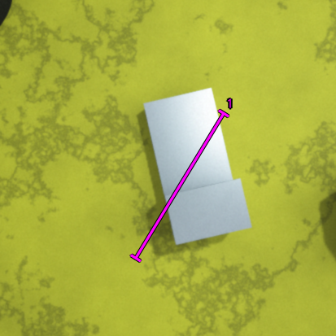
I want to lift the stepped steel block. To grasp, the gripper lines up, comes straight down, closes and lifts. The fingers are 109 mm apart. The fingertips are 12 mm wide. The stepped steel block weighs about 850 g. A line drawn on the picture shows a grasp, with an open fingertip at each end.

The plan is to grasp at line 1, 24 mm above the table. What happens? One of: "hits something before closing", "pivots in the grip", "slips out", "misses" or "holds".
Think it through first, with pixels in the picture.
Open fingertips: (135, 258) and (223, 113)
Way in: clear.
The fingers overlap it by 18 mm from their tips.
They meet a corner or a slope.
That's too steep for friction to hold.
Answer: slips out
